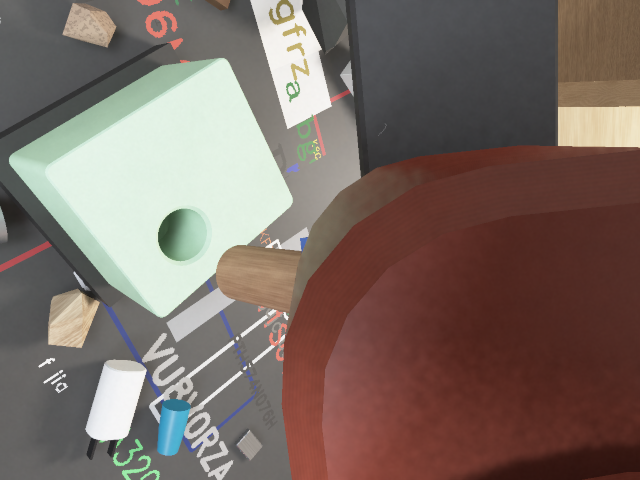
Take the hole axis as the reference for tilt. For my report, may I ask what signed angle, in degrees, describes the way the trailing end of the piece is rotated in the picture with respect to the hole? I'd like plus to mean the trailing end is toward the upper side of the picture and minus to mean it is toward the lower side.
+7.3°
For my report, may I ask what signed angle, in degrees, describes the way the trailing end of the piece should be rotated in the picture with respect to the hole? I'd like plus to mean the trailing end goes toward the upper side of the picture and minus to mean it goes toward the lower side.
-7.3°
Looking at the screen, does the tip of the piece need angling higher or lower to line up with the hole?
Higher
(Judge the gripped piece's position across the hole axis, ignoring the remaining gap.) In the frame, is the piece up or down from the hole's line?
It's down from the line in the frame.
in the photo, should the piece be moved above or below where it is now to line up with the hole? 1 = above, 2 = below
1
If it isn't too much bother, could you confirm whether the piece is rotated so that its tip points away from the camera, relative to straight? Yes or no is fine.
Yes
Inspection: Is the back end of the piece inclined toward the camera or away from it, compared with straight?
The back end is inclined 3.8° toward the camera.
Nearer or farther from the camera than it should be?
farther
